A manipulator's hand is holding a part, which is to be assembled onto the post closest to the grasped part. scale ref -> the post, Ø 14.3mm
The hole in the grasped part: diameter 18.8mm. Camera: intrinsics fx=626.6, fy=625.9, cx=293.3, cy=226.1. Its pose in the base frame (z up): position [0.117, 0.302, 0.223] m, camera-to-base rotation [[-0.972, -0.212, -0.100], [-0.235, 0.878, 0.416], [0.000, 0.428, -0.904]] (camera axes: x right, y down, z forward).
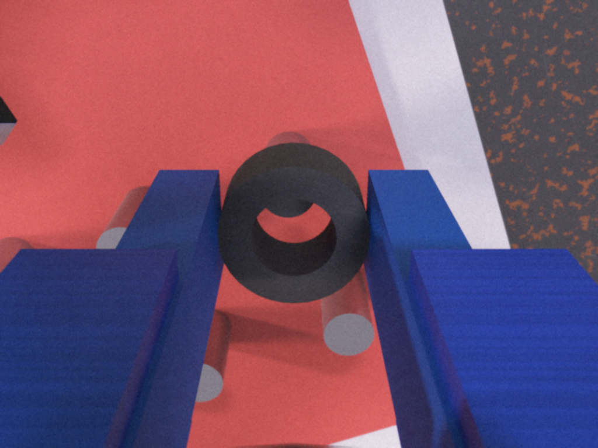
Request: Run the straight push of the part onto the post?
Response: Yes. It's lined up and straight, so guide it straight on.
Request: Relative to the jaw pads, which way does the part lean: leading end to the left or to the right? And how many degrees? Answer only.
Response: 0°
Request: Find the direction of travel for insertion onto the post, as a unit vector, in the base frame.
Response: [0.00, 0.00, -1.00]
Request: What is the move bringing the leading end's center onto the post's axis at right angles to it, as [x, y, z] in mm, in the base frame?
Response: [1.7, -0.8, 0.0]
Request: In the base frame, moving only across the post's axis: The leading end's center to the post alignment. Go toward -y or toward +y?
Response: -y
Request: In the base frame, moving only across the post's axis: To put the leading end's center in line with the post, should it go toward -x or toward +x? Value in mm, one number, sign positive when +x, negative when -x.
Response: 2
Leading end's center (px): [293, 208]
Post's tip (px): [288, 192]
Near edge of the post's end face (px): [288, 165]
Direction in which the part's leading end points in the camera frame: [0.00, -0.43, 0.90]
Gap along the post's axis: 7 mm
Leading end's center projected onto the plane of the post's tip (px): [293, 196]
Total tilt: 0°
